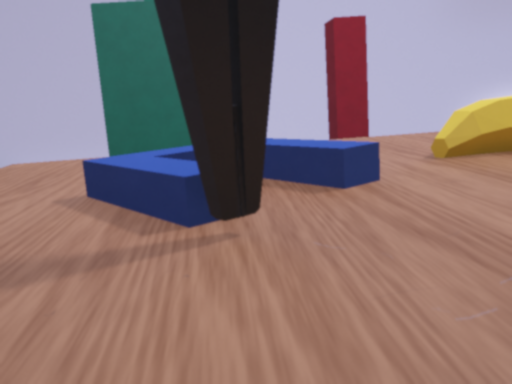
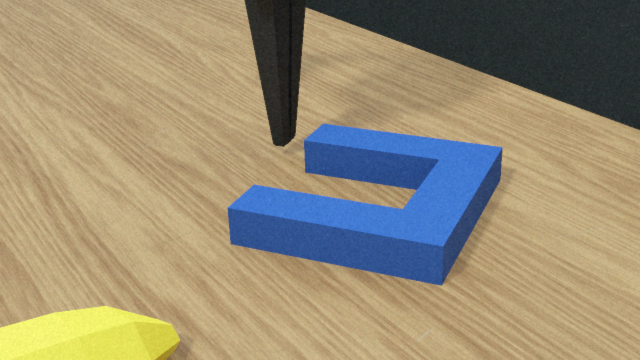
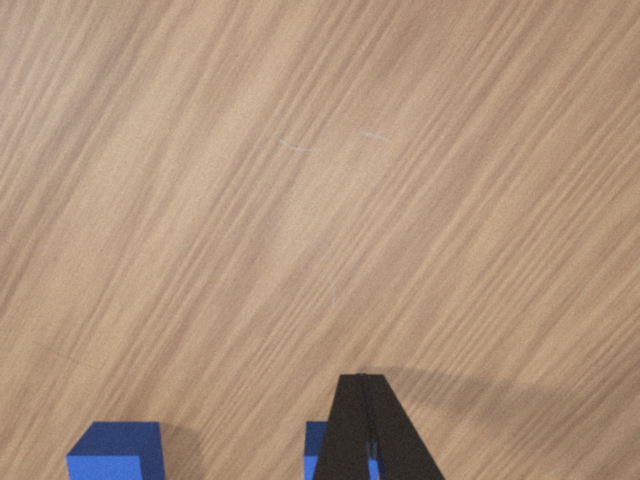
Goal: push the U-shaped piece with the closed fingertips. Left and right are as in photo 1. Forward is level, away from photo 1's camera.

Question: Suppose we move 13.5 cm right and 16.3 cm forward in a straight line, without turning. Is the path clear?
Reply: No.
